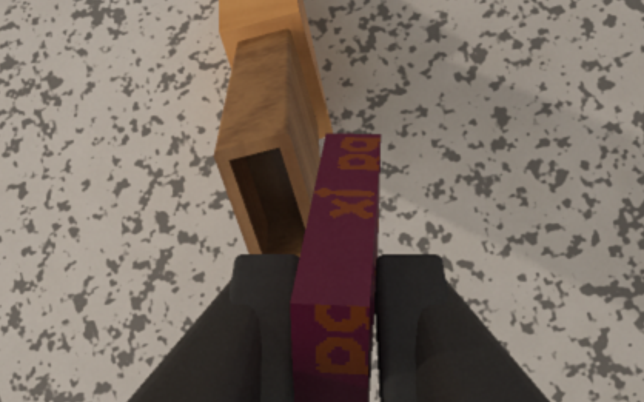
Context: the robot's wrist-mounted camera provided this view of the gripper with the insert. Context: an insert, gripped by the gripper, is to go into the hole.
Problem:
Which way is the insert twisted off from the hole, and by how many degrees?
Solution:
Clockwise, 14°

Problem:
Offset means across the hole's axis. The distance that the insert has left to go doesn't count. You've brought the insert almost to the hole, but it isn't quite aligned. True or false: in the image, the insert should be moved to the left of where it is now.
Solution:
True

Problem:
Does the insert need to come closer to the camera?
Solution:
No.

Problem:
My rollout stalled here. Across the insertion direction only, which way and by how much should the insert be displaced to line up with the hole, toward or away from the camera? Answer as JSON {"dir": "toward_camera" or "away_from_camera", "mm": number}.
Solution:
{"dir": "away_from_camera", "mm": 6.6}

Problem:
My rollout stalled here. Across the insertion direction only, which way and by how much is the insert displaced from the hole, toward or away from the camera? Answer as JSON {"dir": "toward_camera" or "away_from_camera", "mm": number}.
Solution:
{"dir": "toward_camera", "mm": 6.6}

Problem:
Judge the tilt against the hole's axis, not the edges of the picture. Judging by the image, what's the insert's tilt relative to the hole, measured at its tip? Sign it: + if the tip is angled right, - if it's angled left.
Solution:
7°

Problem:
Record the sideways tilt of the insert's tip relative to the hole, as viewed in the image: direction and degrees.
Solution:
Right, 7°

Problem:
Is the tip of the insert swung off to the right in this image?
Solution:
Yes.
